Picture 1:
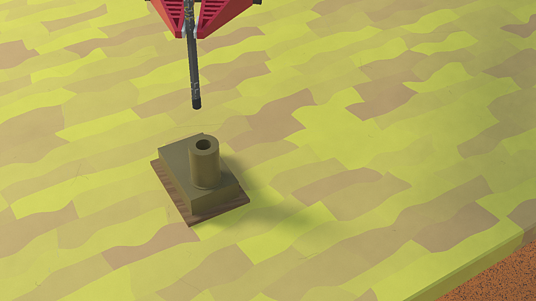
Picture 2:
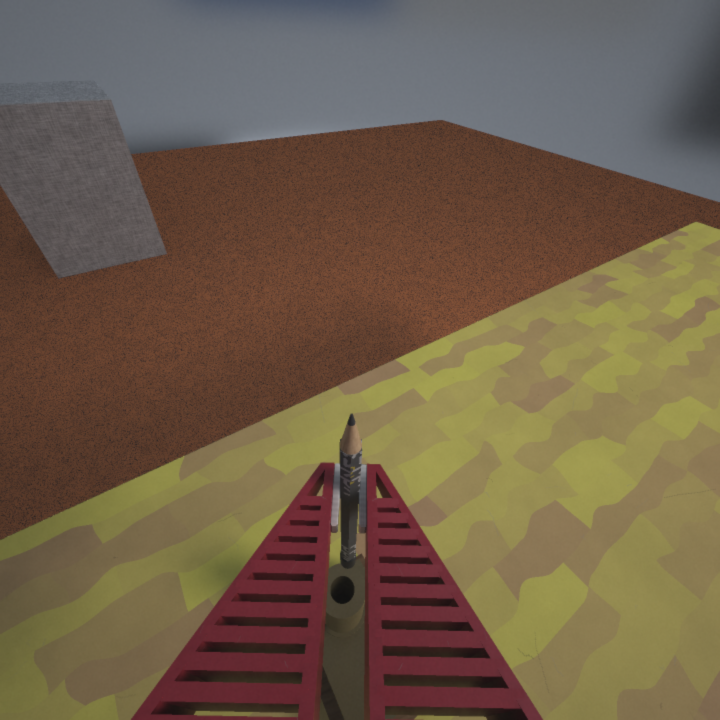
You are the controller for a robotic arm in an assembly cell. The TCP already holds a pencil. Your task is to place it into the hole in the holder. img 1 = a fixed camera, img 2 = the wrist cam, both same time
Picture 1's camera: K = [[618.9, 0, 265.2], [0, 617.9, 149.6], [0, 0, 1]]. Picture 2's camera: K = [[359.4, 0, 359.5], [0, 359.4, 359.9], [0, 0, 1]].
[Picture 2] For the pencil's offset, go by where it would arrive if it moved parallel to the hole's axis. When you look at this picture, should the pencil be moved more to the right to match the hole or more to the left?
left
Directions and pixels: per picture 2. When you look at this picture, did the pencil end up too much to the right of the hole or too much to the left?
right
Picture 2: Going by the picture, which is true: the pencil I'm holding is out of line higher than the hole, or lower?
higher
